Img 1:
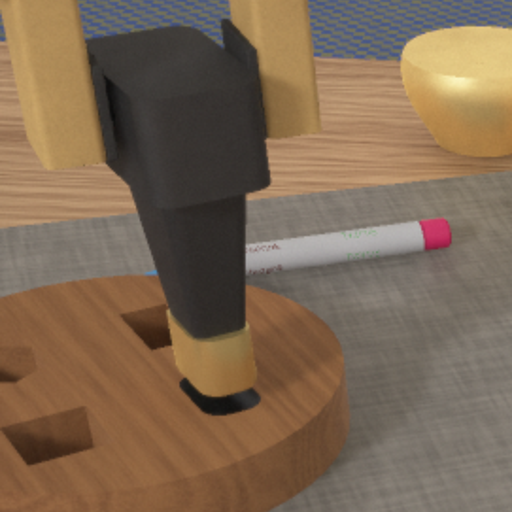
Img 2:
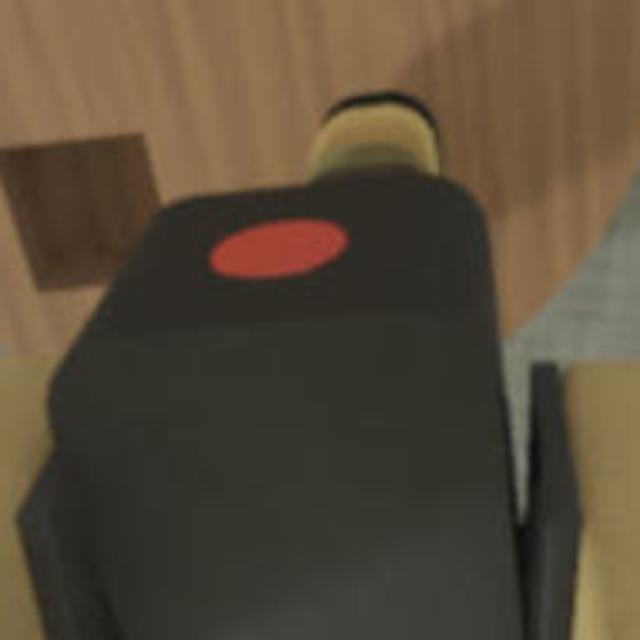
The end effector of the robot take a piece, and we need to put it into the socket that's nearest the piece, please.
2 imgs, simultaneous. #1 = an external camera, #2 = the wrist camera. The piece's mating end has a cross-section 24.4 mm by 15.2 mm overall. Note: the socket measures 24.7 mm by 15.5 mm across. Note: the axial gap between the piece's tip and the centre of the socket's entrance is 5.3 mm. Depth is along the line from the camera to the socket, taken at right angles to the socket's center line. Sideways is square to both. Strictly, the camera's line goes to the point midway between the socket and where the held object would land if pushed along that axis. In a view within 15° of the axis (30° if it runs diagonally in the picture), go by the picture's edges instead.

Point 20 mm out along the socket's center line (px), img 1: (208, 323)
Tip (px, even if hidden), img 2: (384, 198)
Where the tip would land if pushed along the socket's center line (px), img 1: (219, 391)
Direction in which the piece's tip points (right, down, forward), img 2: [0.00, -0.55, 0.84]
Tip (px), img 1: (217, 374)
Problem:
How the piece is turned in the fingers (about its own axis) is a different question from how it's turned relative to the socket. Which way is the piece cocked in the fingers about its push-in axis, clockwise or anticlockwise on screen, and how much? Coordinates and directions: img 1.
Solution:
anticlockwise, 7°
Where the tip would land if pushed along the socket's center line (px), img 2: (386, 184)
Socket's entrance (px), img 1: (219, 391)
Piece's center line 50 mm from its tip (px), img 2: (352, 378)
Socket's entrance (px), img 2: (386, 184)
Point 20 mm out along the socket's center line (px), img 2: (377, 240)
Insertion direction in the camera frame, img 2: [0.00, -0.55, 0.84]
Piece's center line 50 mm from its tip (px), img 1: (187, 194)
